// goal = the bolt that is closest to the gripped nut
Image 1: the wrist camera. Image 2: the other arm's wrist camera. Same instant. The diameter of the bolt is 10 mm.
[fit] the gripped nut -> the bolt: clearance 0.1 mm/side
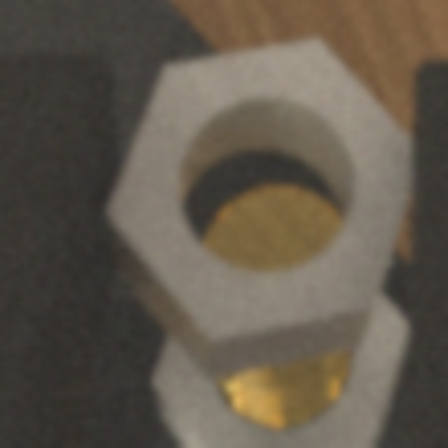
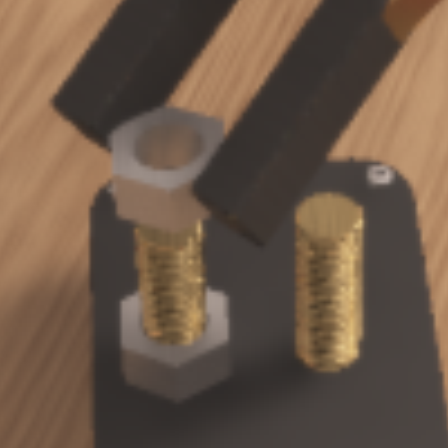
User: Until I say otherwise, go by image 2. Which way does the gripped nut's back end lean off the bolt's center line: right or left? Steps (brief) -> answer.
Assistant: Lower end at (173, 191)
10 mm back along its center line: (167, 138)
If it were straight, that would be at (170, 140)
The difference has a component of 3.5 px left
At about 7.17 px/mm, that's 3.5 / 7.17 = 0.5 mm
Its back end leans asin(0.5 / 10) = 3° that way, so its lower end points right
=> left
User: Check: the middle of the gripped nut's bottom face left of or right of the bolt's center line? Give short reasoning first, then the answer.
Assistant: Lower end at (173, 191), bolt at (168, 224)
Gap along the axis ≈ 7.0 mm
Pushed straight on, it lands at (175, 225)
Its miss has a component of 6.7 px right
Scale that way ≈ 6.92 px/mm
Offset = 6.7 / 6.92 = 1.0 mm
=> right
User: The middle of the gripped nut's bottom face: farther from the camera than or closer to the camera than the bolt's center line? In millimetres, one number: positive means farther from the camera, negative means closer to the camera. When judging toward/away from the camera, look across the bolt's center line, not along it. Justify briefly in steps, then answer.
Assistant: Image 2: lower end at (173, 191), bolt at (168, 224)
Image 1: lower end at (260, 230), bolt at (277, 260)
Let g be the gap along the axis, d the offset away from image 2's camera, and s the offset to the right in image 2
s ≈ 1.0 mm
In image 2 it looks 4.7 mm out along the axis: 0.7 g + 0.71 d = 4.7
In image 1 it looks 1.8 mm out along the axis: 0.3 g - 0.75 d - 0.59 s = 1.8
Solving: g = 7.1 mm, d = -0.4 mm
=> -0.4
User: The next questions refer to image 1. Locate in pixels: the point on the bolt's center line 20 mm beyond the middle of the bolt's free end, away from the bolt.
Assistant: (271, 147)
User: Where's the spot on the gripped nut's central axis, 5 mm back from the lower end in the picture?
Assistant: (264, 203)
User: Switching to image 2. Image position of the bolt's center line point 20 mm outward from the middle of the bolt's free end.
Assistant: (162, 123)
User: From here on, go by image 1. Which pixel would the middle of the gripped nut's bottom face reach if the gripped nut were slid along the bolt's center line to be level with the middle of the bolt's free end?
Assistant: (262, 267)
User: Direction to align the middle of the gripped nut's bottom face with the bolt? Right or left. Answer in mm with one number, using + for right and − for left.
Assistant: 1.0
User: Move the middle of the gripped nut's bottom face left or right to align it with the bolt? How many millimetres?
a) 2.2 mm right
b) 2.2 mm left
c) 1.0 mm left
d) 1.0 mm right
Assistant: d
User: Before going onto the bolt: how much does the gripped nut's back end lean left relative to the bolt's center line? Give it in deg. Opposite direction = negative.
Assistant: -4
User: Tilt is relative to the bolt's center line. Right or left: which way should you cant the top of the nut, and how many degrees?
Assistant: Left, 4 degrees
